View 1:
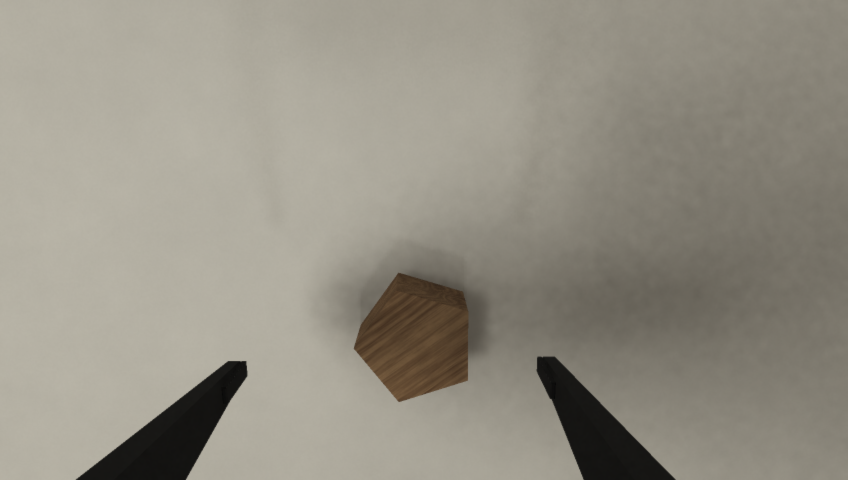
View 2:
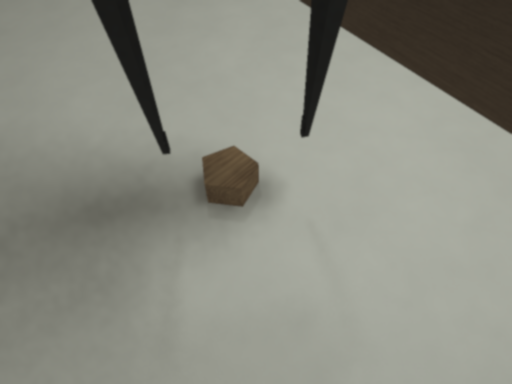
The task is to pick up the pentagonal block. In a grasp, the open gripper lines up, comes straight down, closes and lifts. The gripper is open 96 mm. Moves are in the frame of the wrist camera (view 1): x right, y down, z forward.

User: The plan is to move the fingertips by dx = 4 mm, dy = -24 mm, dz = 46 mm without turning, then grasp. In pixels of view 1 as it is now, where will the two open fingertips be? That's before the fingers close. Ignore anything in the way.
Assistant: (294, 282) and (520, 279)

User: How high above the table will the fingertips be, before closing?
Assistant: 9 mm

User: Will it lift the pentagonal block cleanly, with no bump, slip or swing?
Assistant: No.

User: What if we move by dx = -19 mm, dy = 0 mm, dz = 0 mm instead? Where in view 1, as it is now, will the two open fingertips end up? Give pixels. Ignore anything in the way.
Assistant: (191, 368) and (481, 363)

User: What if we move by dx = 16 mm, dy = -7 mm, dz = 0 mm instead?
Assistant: (295, 346) and (584, 342)

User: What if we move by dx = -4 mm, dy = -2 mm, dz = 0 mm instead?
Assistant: (234, 360) and (523, 356)

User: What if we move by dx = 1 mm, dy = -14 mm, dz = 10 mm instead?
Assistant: (259, 320) and (532, 316)

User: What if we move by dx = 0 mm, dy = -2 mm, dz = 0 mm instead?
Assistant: (247, 360) and (536, 356)

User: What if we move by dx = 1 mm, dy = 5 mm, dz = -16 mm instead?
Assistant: (232, 397) and (553, 392)

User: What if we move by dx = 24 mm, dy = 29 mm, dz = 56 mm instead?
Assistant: (345, 400) and (560, 396)

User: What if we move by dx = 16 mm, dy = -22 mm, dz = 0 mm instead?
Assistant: (294, 300) and (584, 296)
